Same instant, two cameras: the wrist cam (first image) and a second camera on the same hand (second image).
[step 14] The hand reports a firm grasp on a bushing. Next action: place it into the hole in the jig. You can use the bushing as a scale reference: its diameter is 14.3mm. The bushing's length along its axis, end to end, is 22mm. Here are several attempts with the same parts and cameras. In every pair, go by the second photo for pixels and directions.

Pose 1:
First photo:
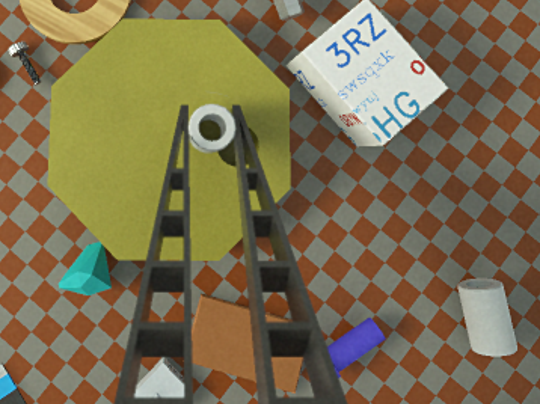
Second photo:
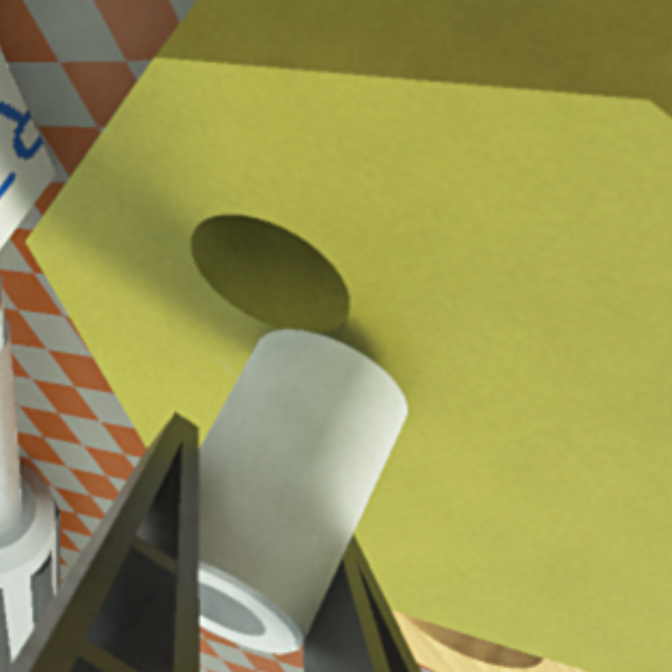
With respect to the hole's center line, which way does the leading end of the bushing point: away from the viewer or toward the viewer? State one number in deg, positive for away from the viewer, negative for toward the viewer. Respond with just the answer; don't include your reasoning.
-2

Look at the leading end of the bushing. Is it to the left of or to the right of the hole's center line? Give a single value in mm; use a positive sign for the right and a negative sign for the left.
8.8

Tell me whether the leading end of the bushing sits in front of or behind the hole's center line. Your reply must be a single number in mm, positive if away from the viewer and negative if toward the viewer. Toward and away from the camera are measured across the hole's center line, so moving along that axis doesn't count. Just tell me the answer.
6.8

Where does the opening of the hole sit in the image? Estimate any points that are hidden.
(268, 276)

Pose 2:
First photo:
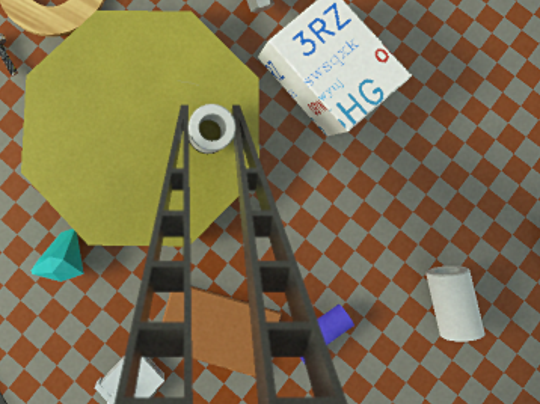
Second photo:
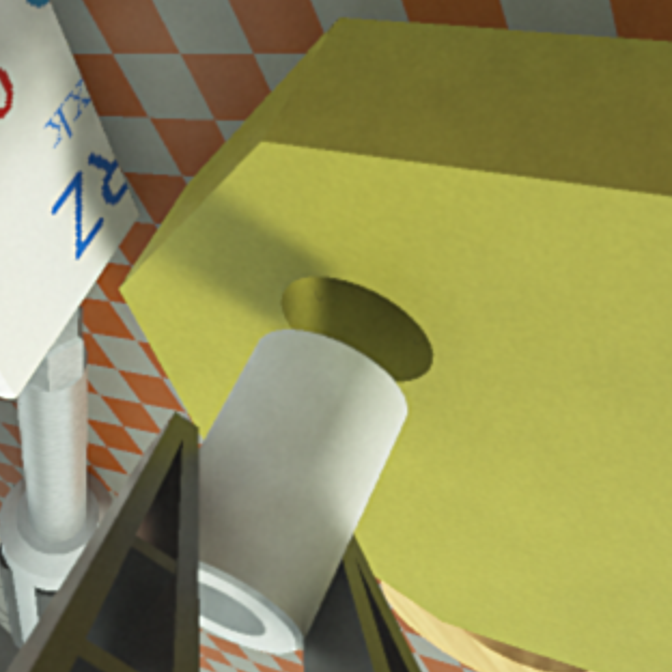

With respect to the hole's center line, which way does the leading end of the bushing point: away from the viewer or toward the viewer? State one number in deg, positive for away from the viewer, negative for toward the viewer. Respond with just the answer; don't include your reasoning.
0

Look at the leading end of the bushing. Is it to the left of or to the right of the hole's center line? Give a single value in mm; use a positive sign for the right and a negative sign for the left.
0.0

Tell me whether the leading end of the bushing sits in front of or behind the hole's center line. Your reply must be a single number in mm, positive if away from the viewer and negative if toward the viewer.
0.0

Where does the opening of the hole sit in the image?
(355, 331)

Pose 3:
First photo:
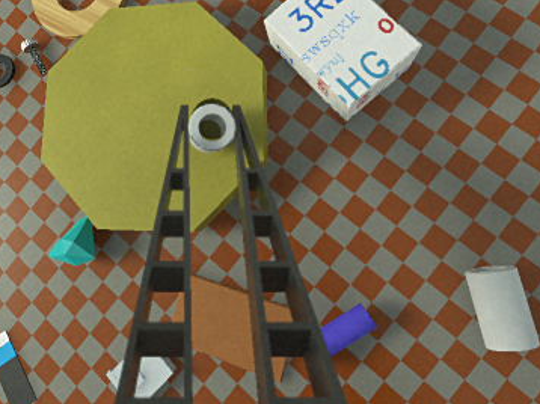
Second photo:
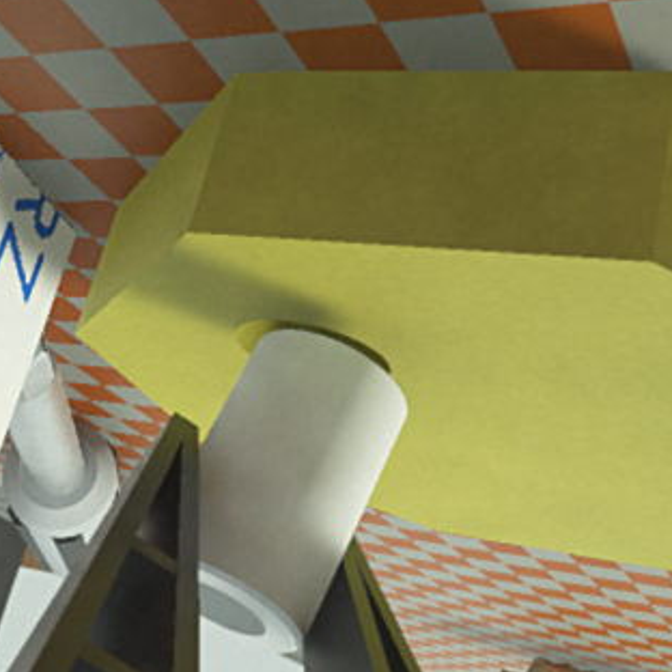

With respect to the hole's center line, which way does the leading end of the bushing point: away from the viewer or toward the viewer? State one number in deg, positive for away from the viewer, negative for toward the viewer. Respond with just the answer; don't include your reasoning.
10

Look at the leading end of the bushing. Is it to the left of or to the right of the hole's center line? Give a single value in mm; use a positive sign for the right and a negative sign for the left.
2.2

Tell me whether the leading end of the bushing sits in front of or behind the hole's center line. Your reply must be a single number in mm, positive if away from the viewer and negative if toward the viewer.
-5.0

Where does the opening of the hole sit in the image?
(312, 354)

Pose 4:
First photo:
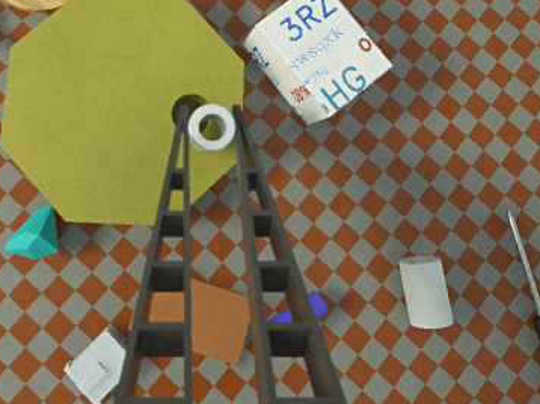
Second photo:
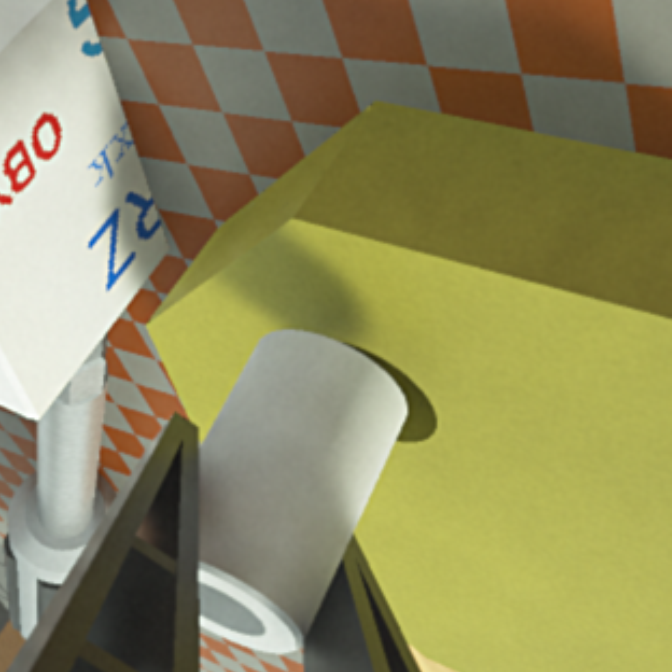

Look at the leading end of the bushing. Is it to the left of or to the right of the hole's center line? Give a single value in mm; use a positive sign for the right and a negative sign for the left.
-3.3

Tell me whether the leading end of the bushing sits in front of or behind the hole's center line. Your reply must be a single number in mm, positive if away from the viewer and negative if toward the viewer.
-8.0

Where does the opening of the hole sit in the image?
(366, 392)
